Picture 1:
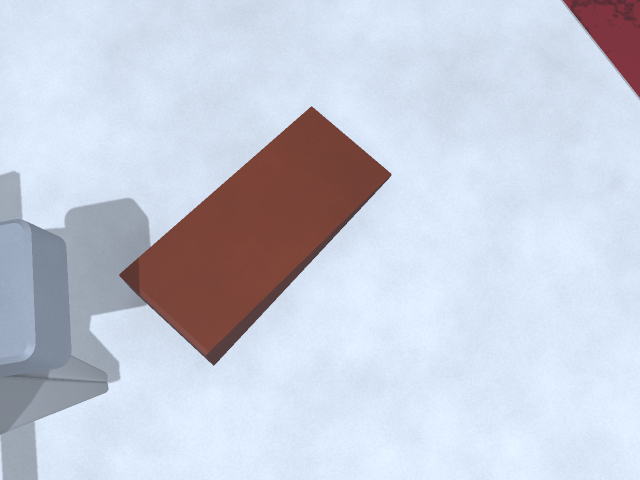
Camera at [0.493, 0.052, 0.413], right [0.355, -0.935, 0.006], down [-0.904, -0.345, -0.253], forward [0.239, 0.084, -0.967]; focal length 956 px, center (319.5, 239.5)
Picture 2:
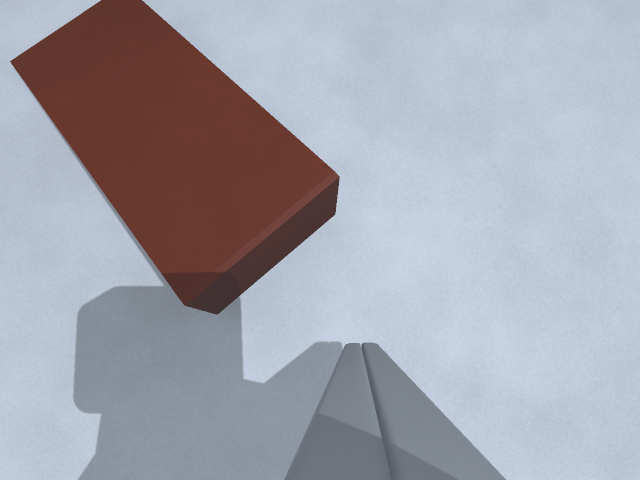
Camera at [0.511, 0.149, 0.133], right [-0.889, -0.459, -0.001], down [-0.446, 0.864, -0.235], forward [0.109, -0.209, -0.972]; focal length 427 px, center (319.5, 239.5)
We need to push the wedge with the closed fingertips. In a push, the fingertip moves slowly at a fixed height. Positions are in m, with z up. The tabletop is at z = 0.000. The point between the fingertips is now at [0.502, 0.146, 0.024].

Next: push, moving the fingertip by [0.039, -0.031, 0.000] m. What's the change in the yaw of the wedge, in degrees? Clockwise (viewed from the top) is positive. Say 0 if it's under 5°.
-8

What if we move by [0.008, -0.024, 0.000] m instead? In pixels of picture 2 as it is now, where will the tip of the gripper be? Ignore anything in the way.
[372, 251]

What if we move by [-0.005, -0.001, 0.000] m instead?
[379, 356]

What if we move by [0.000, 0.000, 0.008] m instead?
[363, 349]

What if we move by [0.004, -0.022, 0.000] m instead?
[383, 263]

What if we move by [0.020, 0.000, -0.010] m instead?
[292, 314]
